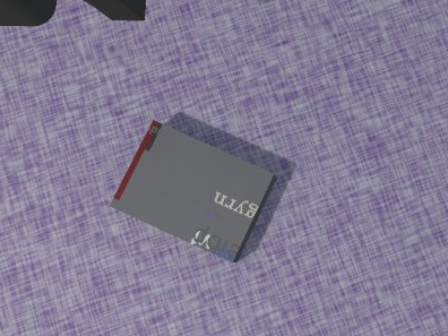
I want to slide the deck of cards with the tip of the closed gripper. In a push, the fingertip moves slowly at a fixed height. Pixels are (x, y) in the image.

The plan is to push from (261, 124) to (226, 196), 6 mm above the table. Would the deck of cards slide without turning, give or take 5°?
No
